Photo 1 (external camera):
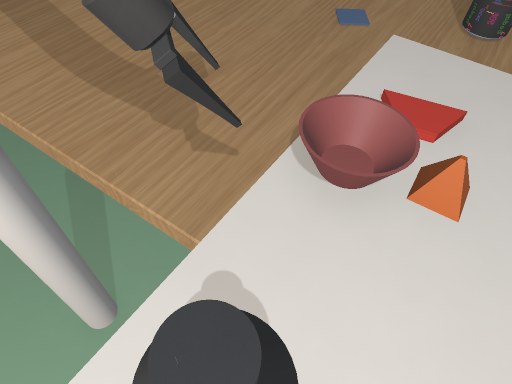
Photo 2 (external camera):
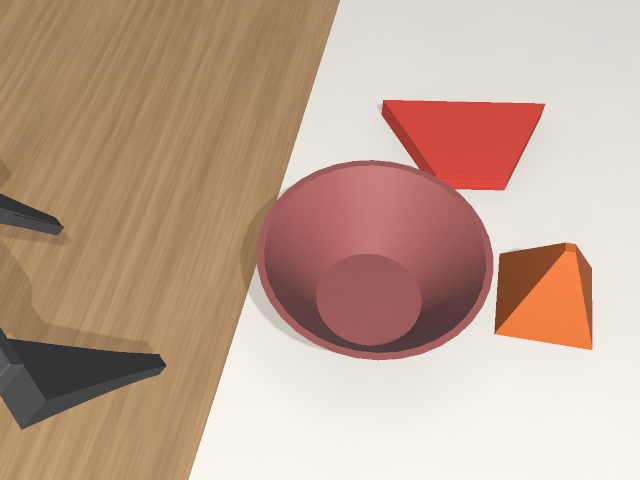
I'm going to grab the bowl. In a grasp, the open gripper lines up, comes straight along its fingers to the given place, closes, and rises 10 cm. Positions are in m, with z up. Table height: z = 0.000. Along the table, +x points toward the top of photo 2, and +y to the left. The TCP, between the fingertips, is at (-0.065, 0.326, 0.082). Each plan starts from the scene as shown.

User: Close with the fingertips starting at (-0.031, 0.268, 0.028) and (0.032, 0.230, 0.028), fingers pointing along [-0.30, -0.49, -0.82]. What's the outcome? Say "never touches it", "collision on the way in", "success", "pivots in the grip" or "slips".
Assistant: slips

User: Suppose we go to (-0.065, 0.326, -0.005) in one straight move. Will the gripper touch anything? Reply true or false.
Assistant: true

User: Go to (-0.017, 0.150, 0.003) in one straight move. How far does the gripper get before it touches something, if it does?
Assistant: About 0.087 m

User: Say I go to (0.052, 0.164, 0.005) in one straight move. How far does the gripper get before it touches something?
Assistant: About 0.161 m
